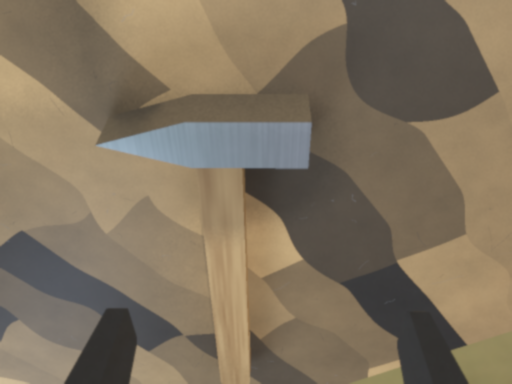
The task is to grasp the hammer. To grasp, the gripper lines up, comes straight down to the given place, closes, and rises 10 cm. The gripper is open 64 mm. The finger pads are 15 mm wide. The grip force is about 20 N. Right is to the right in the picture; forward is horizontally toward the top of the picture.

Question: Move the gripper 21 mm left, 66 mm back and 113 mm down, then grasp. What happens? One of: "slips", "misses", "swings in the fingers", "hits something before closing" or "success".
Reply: success

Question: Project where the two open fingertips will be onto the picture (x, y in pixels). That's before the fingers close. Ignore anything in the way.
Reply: (161, 207) and (286, 207)

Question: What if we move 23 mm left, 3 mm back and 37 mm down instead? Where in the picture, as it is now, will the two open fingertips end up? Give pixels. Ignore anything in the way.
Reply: (84, 223) and (295, 225)

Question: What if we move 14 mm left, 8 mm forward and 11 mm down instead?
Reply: (79, 265) and (340, 268)

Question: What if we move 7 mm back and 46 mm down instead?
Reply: (167, 213) and (366, 214)
